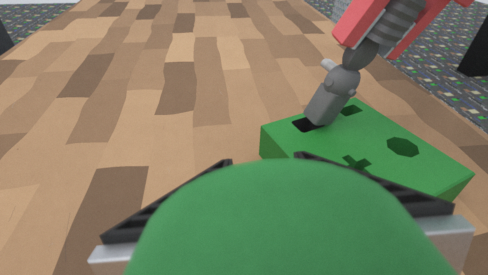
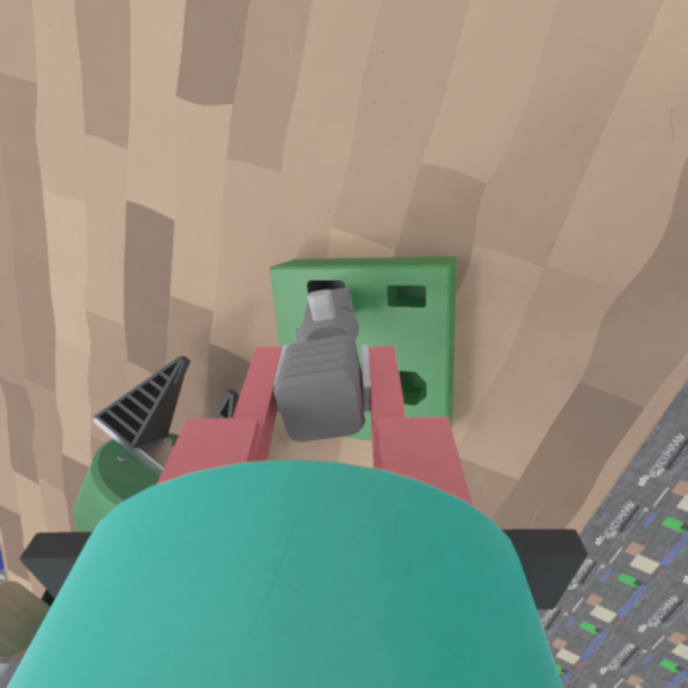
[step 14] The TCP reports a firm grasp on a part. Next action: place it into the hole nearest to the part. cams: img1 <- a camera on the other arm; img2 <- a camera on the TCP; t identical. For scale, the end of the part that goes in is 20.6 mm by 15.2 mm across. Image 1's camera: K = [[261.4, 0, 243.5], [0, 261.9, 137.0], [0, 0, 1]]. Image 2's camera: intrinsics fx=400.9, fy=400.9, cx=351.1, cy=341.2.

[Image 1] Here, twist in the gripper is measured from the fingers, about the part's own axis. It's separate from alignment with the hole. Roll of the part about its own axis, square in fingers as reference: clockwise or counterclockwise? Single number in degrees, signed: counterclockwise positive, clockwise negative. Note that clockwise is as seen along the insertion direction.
+10

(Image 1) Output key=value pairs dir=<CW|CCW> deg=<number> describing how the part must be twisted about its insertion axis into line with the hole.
dir=CW deg=5

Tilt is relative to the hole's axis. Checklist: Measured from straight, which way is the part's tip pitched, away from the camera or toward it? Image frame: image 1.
The tip is pitched 8° toward the camera.

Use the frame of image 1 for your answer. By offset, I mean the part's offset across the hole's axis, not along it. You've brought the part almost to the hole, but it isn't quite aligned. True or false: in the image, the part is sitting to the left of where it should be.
False

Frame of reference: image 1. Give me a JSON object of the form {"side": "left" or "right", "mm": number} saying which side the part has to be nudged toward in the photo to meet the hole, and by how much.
{"side": "left", "mm": 5.5}

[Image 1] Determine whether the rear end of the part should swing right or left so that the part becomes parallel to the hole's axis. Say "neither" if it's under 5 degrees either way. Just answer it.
Left
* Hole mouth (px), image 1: (307, 123)
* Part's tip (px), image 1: (317, 118)
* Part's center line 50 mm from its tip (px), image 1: (360, 54)
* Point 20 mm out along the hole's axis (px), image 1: (312, 100)
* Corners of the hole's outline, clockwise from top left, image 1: (290, 121), (312, 114), (326, 125), (302, 133)
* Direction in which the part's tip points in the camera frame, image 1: [-0.36, 0.73, 0.58]
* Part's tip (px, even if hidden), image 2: (331, 304)
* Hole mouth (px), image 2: (326, 295)
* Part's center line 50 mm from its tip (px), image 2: (326, 353)
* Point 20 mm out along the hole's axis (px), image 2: (310, 305)
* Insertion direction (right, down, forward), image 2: [0.32, -0.33, 0.89]
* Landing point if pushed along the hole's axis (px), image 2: (335, 301)
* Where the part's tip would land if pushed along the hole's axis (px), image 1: (315, 124)

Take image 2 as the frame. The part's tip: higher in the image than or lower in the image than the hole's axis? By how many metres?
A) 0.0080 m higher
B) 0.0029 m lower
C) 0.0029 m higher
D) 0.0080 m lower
B
